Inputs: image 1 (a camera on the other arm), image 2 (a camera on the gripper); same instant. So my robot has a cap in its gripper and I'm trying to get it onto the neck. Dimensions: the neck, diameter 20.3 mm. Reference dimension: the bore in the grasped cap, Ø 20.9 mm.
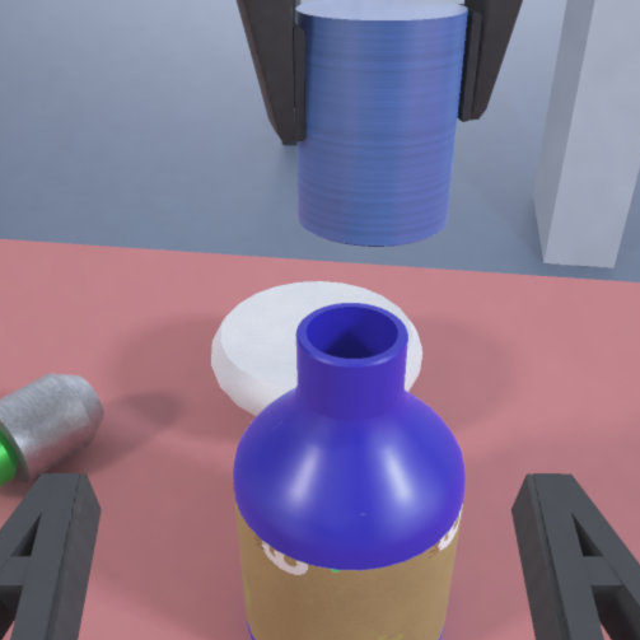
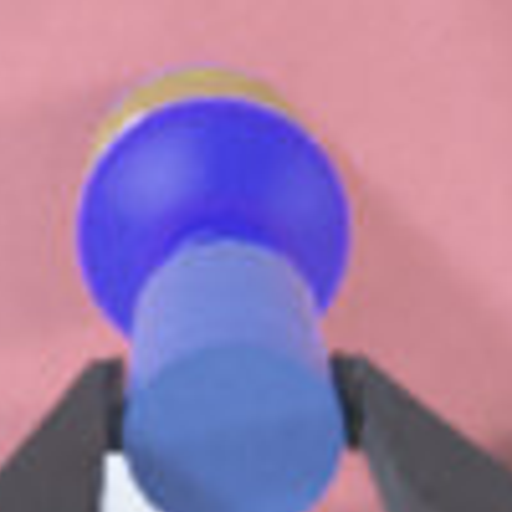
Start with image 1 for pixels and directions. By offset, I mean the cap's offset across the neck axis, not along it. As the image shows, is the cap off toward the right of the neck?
Yes
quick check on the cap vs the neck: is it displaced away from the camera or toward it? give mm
toward the camera, 2.8 mm
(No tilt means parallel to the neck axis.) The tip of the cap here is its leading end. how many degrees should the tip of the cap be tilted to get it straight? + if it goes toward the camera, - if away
-5°
